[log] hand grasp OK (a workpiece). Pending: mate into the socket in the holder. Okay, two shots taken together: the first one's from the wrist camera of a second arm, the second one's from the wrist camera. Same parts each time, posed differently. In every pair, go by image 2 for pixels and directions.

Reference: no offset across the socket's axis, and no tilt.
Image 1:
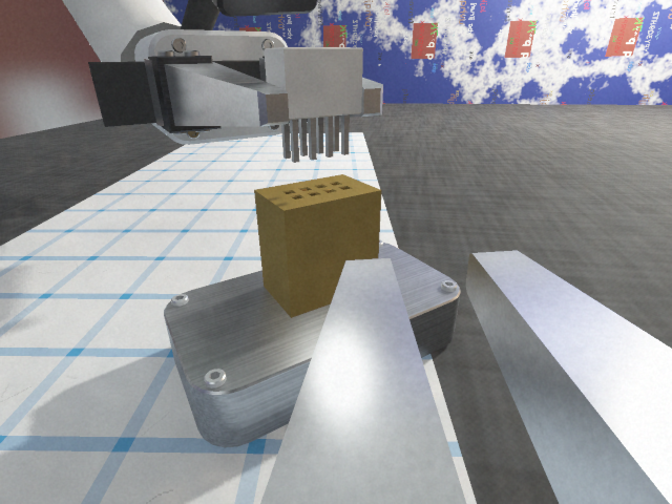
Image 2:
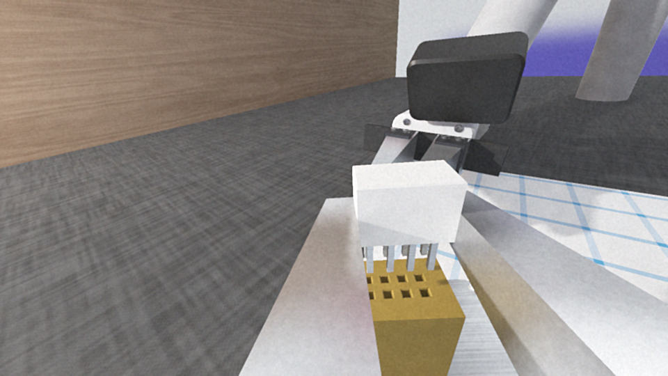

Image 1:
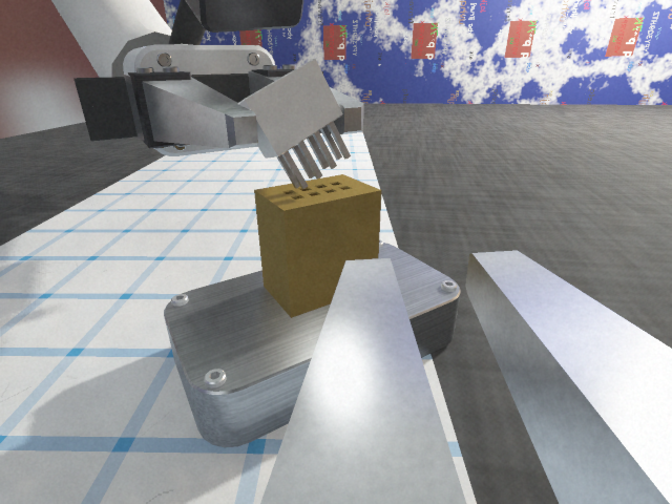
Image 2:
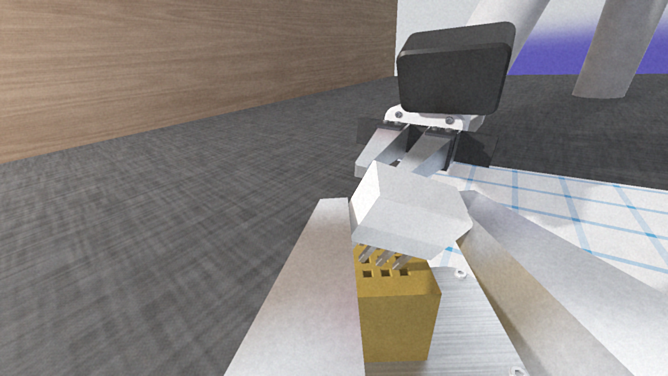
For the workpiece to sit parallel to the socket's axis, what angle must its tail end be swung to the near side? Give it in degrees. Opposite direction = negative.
-12
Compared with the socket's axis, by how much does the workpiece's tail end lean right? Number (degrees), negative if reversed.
25
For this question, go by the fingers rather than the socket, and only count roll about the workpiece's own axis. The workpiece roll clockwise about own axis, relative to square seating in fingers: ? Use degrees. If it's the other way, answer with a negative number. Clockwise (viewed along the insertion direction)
4
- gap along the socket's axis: 5 mm

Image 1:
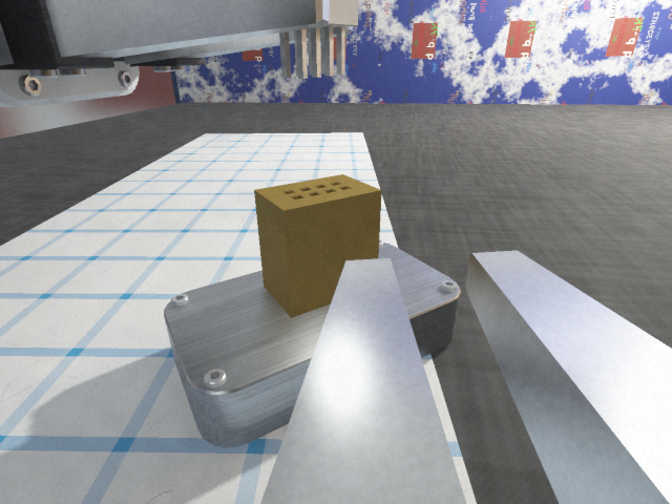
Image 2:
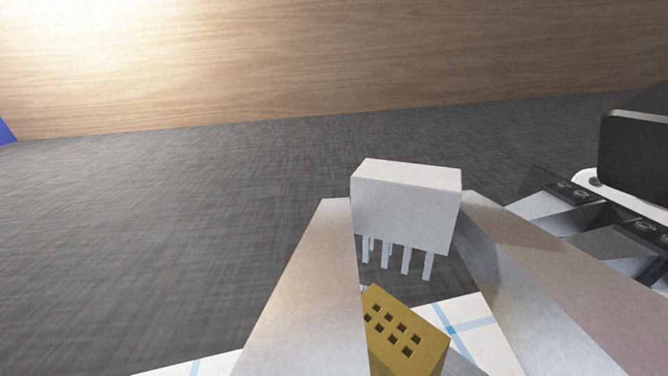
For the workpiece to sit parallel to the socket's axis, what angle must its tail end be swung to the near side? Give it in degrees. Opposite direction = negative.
1
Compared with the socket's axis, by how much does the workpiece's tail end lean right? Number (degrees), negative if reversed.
1
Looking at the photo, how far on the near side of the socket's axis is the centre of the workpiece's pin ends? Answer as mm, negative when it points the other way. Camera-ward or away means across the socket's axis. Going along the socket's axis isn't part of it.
0
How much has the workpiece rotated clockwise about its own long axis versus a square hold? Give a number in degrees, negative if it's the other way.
24
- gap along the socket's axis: 30 mm

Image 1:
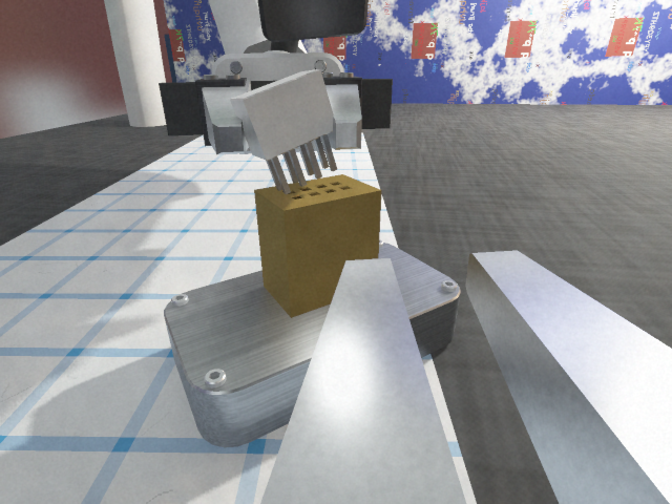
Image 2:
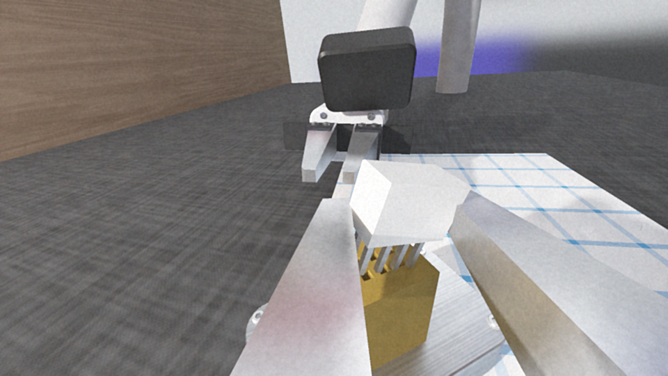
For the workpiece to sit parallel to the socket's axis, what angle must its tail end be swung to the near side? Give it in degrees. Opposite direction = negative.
5
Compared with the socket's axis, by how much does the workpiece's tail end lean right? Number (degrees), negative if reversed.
16
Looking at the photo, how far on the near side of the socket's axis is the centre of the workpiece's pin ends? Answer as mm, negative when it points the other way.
1
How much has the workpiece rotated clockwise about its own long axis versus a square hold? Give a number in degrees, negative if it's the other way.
-21
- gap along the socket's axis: 3 mm
